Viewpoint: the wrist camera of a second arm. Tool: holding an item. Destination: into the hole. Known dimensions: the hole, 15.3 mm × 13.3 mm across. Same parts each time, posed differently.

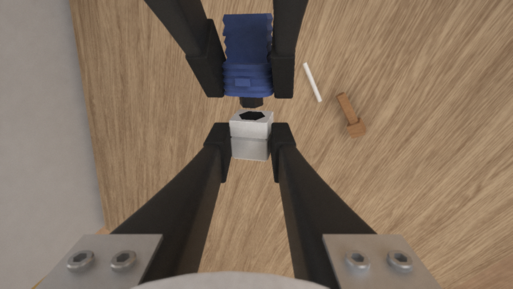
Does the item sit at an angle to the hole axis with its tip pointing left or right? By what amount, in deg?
0.0°

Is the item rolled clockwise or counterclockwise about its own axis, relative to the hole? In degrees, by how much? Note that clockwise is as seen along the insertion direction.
0.0°

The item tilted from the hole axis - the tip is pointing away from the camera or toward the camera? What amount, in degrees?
0.0°

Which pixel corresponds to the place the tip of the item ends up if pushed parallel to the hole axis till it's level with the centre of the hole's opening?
(251, 115)

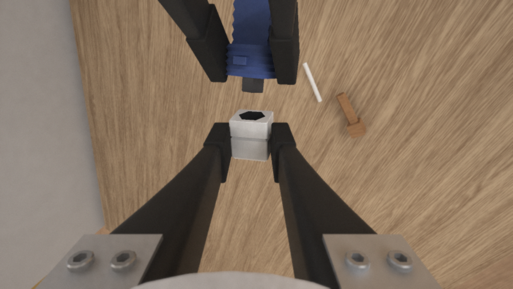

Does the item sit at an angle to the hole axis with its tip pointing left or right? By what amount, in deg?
Left, 5.9°

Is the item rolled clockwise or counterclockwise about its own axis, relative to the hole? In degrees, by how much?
Clockwise, 15.9°

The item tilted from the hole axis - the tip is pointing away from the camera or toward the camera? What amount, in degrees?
Toward, 8.8°

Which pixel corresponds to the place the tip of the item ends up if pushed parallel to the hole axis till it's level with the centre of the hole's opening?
(253, 112)

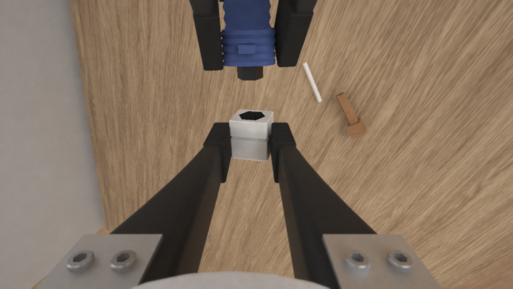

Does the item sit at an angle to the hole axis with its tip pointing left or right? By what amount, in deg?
0.0°

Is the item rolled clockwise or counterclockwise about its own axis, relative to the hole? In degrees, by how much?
Counterclockwise, 10.5°

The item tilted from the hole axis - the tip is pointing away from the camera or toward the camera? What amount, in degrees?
0.0°

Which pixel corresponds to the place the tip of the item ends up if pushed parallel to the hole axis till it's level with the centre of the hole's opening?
(251, 116)

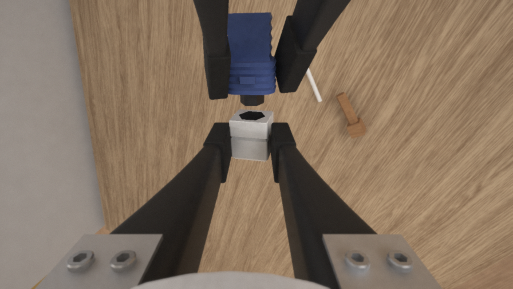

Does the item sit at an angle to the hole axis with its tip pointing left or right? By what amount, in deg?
0.0°

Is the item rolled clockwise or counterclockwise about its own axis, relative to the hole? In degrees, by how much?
Counterclockwise, 7.0°

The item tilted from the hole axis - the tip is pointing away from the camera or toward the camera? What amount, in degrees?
0.0°

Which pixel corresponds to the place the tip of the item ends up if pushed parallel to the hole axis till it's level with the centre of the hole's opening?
(252, 114)

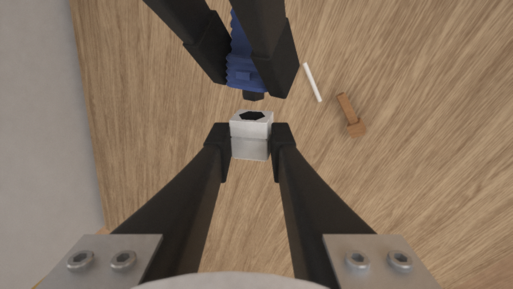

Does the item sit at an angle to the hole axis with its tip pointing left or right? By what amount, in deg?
Left, 4.0°

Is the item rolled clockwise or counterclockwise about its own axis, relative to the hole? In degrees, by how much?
Clockwise, 8.0°

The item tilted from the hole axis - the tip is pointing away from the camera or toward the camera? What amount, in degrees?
Away, 4.1°

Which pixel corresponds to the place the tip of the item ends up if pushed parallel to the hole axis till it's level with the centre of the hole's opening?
(253, 111)

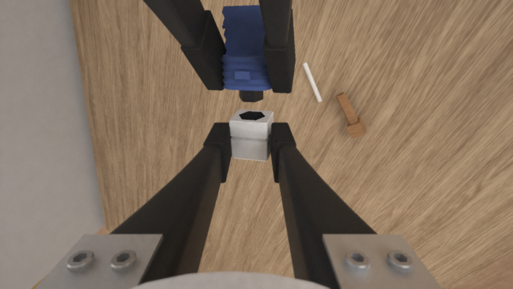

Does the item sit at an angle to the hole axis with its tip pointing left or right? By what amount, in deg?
0.0°

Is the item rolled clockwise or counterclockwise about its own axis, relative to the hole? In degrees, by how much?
0.0°

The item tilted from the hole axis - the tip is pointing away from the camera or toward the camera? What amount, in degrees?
0.0°

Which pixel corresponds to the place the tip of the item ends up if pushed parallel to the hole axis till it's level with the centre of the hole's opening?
(251, 115)

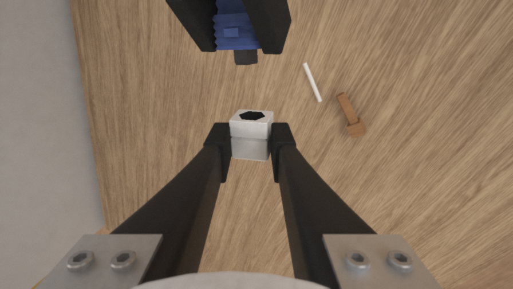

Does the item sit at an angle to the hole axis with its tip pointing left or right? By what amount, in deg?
Right, 1.7°

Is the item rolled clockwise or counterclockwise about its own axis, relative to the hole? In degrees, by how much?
Clockwise, 7.4°

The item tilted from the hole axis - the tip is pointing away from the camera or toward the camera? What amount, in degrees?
Toward, 1.1°

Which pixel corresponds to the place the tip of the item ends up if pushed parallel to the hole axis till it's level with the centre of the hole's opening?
(248, 112)

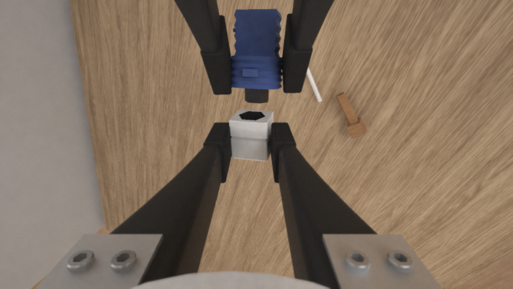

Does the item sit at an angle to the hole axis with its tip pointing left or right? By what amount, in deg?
Left, 3.2°

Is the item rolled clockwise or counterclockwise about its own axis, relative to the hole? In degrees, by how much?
Clockwise, 0.1°

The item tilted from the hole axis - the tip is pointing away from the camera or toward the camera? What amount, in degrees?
Toward, 8.9°

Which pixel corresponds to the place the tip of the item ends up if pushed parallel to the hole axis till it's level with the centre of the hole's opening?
(256, 114)
